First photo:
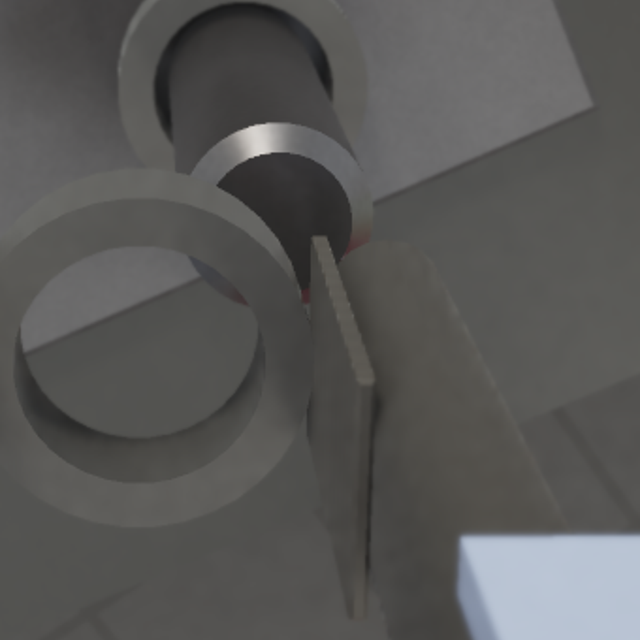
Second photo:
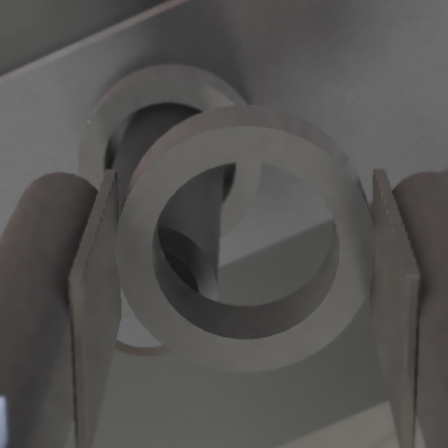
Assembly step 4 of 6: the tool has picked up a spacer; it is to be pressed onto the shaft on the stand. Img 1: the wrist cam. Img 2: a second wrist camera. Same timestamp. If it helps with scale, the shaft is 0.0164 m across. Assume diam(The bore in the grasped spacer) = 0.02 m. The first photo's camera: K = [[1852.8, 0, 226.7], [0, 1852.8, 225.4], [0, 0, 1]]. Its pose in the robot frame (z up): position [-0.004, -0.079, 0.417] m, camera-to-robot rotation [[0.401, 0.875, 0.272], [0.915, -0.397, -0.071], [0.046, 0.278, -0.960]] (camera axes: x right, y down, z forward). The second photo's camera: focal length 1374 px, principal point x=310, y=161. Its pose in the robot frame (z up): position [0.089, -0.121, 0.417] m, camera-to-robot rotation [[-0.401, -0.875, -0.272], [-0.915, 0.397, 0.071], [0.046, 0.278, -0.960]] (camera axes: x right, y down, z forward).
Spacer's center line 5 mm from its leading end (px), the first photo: x=139, y=347
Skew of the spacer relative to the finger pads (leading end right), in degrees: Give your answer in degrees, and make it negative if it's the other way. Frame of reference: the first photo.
0.0
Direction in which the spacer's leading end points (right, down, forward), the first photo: [-0.05, -0.28, 0.96]
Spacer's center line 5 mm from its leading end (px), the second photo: x=245, y=238
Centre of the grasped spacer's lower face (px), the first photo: x=139, y=327
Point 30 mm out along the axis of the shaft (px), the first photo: x=310, y=347
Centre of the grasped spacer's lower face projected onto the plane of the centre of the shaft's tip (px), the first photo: x=139, y=326
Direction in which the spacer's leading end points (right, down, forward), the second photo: [-0.05, -0.28, 0.96]
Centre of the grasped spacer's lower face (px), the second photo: x=245, y=223
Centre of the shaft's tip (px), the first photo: x=278, y=224
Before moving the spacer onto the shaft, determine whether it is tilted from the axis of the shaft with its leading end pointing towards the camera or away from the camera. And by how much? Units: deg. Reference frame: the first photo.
0.0 deg
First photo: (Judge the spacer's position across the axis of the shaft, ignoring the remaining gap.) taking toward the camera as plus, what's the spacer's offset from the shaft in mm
-7.5 mm
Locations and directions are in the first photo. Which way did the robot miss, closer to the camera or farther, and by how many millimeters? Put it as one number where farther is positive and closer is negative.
+7.5 mm
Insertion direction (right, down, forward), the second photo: [-0.05, -0.28, 0.96]
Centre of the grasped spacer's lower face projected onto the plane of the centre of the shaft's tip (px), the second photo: x=245, y=223
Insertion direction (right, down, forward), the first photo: [-0.05, -0.28, 0.96]
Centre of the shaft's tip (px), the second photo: x=145, y=297
